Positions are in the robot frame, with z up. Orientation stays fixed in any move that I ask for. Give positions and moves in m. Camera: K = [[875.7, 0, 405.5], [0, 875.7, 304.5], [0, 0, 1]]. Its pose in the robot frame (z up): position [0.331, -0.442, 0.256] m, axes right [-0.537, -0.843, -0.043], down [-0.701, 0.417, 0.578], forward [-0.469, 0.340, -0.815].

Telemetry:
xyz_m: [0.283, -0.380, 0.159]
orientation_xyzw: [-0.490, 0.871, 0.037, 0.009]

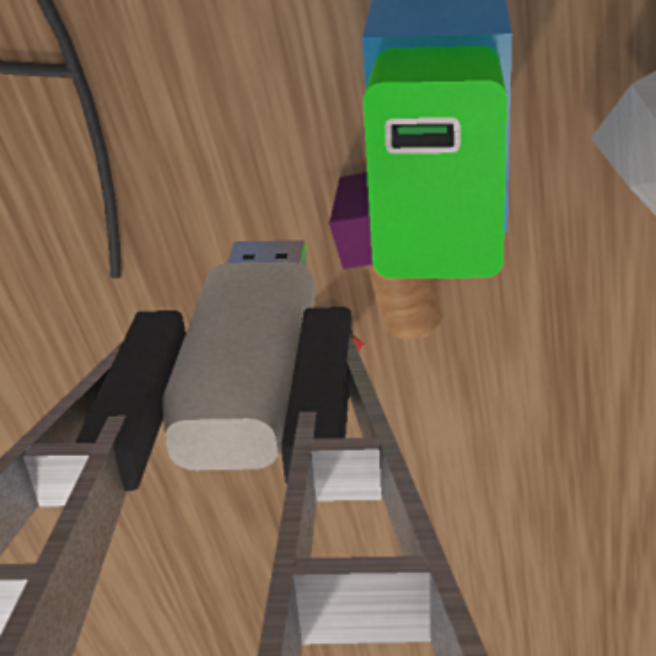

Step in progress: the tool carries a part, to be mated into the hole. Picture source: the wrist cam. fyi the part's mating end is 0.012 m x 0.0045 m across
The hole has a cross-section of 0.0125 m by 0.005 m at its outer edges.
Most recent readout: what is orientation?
[-0.490, 0.871, 0.037, 0.009]

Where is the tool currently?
[0.283, -0.380, 0.159]
